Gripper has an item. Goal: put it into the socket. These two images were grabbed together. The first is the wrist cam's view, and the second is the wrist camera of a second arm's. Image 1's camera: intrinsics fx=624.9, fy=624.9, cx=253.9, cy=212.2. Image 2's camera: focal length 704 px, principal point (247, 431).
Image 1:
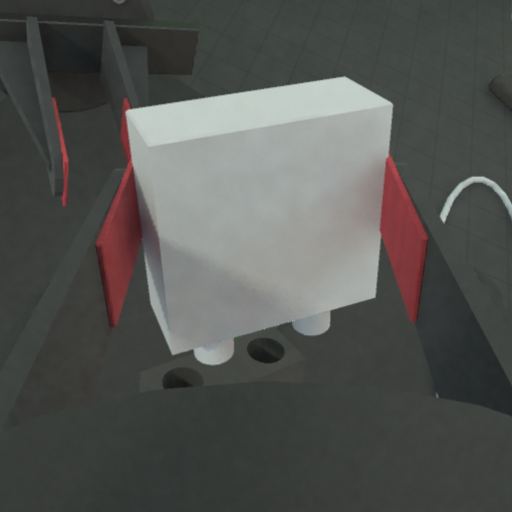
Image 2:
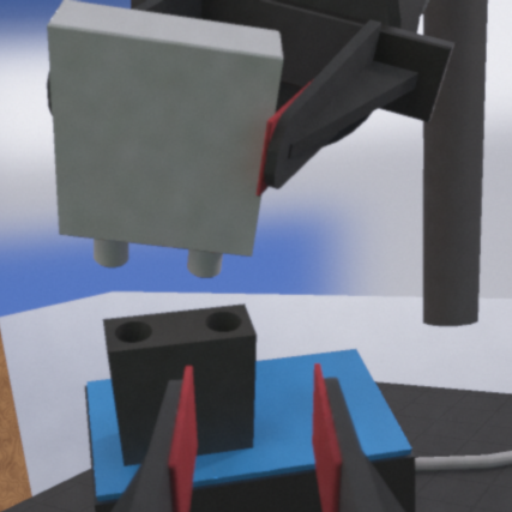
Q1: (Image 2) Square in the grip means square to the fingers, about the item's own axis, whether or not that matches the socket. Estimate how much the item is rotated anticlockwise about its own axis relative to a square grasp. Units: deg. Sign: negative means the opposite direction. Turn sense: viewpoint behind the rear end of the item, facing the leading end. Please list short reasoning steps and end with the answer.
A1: Across its leading end, its midline runs from (94, 258) to (220, 272)
Square in the fingers, that would run from (102, 246) to (215, 284)
So it's rolled about 22° anticlockwise
Answer: +22

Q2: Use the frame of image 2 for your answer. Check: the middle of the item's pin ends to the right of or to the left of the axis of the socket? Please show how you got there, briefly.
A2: Leading end at (157, 265), socket at (178, 326)
Gap along the axis ≈ 13.0 mm
Pushed straight in, it lands at (161, 309)
Its miss has a component of 16.3 px to the left
Scale that way ≈ 3.93 px/mm
Offset = 16.3 / 3.93 = 4.1 mm
Answer: Left

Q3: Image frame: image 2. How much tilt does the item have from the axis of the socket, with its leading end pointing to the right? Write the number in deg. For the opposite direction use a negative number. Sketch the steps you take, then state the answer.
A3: Leading end at (157, 265)
50 mm back along its center line: (169, 44)
If it were straight, that would be at (139, 40)
The difference has a component of 29.0 px to the right
At about 5.09 px/mm, that's 29.0 / 5.09 = 5.7 mm
Its rear end leans asin(5.7 / 50) = 7° that way, so its leading end points to the left
Answer: -7

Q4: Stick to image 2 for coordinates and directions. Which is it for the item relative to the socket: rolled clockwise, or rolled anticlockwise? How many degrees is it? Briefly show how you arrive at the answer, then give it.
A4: Across its leading end, its midline runs from (94, 258) to (220, 272)
Matched to the socket, that would run from (93, 265) to (219, 265)
So it's rolled about 12° clockwise
Answer: 12° clockwise

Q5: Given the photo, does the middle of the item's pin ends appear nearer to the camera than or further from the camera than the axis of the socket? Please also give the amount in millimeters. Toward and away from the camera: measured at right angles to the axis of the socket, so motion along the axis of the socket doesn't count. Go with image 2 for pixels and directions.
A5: 8.0 mm further

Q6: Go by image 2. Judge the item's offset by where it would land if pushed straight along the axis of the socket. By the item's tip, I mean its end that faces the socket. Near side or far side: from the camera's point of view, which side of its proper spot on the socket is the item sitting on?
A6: Far side

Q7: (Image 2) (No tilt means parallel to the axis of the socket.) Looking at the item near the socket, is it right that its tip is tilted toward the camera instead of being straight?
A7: No

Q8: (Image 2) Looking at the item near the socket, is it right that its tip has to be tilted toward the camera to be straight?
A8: Yes
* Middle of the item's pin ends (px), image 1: (263, 338)
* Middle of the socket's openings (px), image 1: (226, 365)
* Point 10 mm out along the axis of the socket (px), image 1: (229, 331)
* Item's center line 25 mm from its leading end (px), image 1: (261, 241)
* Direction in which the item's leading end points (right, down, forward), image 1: [0.02, 0.87, 0.49]
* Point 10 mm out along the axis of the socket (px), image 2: (176, 292)
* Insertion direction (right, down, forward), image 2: [-0.02, 0.73, 0.69]
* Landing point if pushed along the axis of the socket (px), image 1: (257, 383)

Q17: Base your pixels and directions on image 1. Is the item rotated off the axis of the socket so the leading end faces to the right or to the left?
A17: Right

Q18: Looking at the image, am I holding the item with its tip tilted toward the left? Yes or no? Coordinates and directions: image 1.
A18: No

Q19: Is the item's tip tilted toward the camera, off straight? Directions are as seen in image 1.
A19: No.
